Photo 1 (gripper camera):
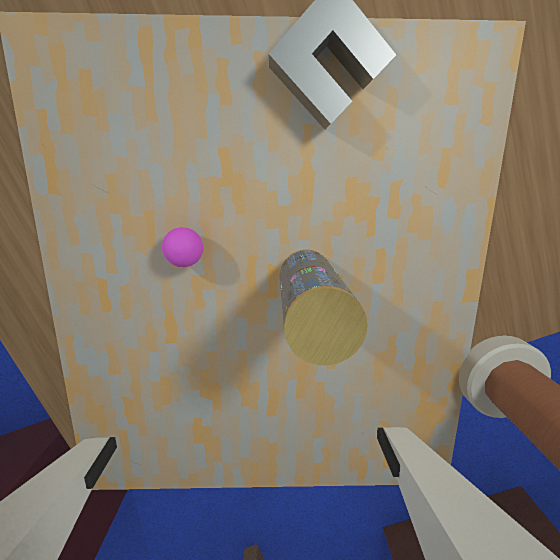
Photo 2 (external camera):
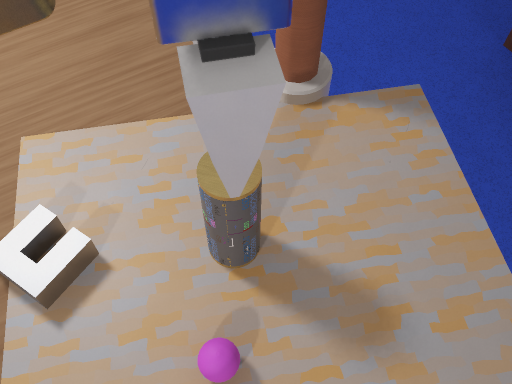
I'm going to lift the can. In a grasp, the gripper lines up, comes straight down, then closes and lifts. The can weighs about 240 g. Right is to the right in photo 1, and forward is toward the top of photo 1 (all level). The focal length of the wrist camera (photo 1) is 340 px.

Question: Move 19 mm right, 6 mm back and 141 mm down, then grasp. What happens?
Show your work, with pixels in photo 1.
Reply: Open fingertips: [229, 307] and [345, 303]
Their height above the table: 100 mm
Way in: a finger hits the can at [357, 318].
Answer: A finger hits the can on the way in.
